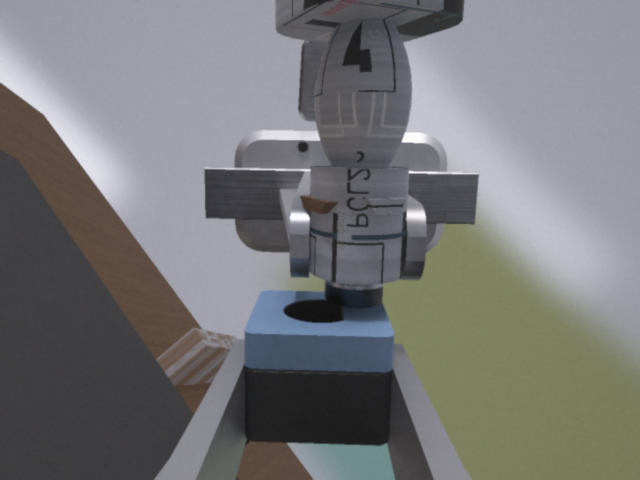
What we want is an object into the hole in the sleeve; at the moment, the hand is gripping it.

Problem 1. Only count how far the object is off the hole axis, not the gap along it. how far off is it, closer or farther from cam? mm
farther, 3 mm

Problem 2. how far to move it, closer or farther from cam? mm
closer, 3 mm

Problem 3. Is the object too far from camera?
Yes

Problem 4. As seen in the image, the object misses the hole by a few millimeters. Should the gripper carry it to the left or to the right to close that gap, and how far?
To the left, 8 mm
